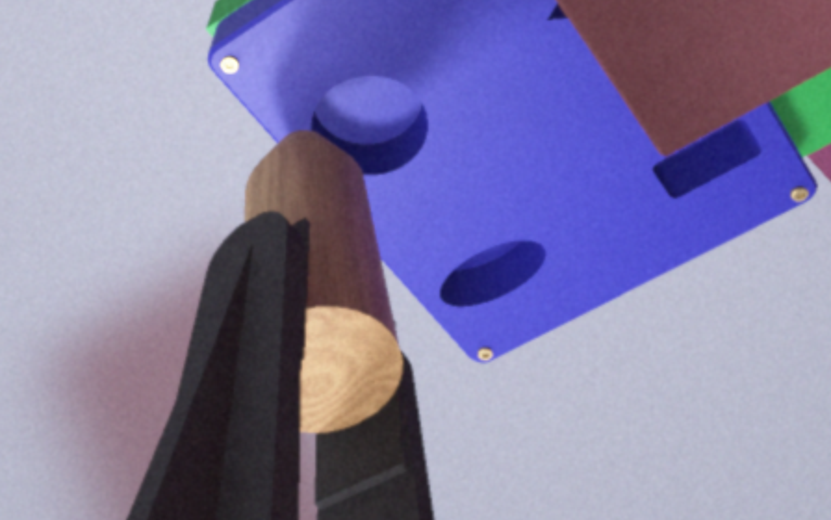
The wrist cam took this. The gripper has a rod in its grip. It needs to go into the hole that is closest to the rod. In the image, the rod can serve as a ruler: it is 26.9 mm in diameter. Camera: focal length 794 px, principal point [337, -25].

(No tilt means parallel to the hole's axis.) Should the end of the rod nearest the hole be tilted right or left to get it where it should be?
right
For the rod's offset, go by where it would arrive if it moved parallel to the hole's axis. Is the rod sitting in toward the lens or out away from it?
out
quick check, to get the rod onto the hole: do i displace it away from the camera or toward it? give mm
toward the camera, 2.0 mm
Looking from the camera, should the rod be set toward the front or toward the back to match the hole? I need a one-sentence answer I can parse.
It should be set toward the front.
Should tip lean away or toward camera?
toward
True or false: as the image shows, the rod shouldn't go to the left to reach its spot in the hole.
True
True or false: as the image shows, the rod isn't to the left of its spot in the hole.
False
